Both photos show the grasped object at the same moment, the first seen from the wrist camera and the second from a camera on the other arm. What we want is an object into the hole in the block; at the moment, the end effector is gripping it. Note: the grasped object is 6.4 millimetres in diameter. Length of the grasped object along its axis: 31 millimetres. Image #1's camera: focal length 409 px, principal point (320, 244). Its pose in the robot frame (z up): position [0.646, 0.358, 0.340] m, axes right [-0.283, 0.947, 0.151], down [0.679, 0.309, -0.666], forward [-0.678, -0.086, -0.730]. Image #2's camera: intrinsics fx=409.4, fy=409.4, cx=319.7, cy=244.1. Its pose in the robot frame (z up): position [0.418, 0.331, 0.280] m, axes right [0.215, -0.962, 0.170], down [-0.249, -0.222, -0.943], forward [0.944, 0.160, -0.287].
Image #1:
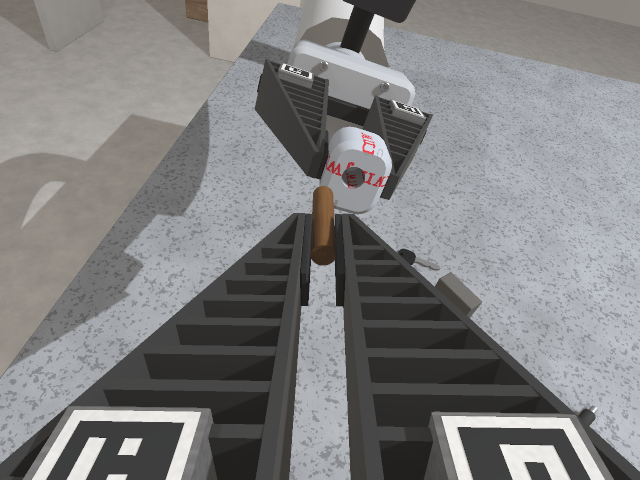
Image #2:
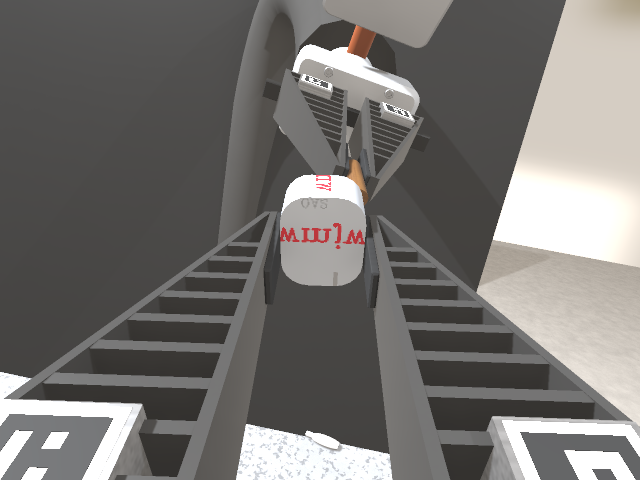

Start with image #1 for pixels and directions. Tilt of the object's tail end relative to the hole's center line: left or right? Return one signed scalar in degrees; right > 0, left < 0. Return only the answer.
0
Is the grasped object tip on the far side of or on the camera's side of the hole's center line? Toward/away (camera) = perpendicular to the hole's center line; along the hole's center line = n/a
Camera's side
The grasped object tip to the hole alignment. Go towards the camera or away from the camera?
Away
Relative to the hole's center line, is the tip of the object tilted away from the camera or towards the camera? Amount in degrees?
Towards, 2°
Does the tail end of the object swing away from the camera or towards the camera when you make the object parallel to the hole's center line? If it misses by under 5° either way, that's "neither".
neither
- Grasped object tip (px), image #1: (323, 195)
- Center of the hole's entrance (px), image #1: (353, 177)
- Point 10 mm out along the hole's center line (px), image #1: (355, 190)
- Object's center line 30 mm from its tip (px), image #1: (323, 252)
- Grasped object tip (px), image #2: (358, 198)
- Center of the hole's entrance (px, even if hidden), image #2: (327, 211)
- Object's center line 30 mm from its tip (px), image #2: (352, 168)
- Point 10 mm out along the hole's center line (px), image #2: (327, 196)
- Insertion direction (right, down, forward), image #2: [-0.02, 0.52, -0.85]
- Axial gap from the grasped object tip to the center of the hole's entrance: 14.8 mm
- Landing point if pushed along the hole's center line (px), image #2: (361, 219)
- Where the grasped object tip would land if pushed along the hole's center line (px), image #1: (323, 175)
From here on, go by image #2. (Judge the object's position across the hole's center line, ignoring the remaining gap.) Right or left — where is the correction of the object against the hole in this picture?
Left
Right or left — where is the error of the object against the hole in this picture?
Right
